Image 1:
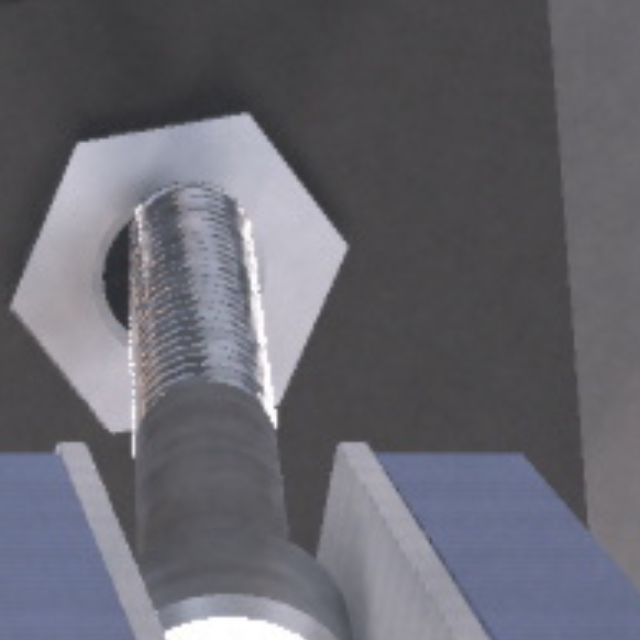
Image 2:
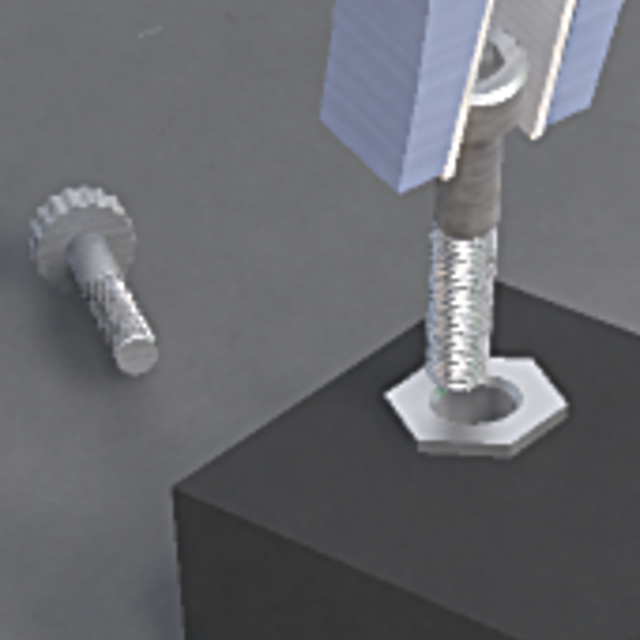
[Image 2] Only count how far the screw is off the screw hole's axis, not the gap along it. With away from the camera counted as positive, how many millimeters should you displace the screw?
-1.6 mm
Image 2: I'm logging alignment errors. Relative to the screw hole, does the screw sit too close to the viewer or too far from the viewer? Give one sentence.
It sits too far from the viewer.
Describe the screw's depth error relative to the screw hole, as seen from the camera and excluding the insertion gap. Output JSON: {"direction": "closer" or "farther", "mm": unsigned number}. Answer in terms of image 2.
{"direction": "farther", "mm": 1.6}
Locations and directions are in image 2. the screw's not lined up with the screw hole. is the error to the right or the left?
to the left
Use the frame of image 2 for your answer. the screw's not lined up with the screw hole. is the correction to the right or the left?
to the right
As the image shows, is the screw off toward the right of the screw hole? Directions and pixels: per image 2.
No
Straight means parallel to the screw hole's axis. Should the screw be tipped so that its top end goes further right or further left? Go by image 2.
left
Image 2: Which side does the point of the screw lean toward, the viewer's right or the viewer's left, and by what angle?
The viewer's left, 3°
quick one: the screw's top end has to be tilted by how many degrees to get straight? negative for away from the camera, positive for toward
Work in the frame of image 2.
-21°
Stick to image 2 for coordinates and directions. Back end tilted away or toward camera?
toward
